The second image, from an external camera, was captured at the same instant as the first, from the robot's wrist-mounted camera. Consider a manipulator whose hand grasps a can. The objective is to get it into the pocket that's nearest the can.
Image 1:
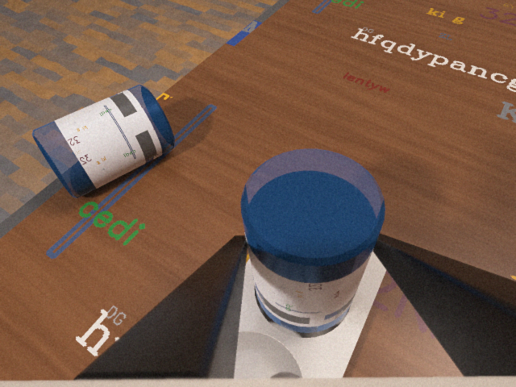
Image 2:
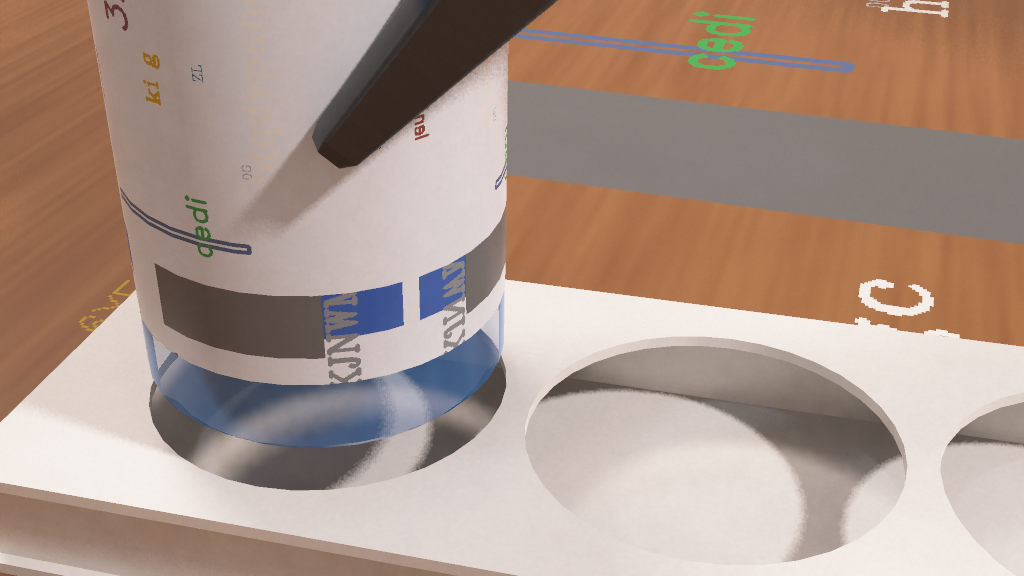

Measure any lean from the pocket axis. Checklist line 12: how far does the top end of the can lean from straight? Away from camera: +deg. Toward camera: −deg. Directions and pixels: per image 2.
-2°
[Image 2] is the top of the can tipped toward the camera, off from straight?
yes
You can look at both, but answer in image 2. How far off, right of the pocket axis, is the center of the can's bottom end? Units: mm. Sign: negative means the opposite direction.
0
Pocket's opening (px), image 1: (302, 287)
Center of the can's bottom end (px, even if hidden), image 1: (304, 283)
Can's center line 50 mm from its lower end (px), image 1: (307, 239)
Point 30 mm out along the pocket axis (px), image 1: (307, 264)
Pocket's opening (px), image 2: (330, 378)
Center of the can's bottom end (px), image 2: (329, 344)
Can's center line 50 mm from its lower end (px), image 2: (306, 38)
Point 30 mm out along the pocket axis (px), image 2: (316, 207)
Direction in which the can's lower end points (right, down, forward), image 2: [-0.01, 0.85, 0.53]
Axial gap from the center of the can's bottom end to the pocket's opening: 6 mm
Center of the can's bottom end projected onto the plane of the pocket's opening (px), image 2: (332, 377)
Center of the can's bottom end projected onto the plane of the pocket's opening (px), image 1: (303, 288)
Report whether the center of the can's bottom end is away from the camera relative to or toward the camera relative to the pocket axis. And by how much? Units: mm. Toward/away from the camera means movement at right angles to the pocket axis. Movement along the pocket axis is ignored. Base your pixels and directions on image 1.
0 mm
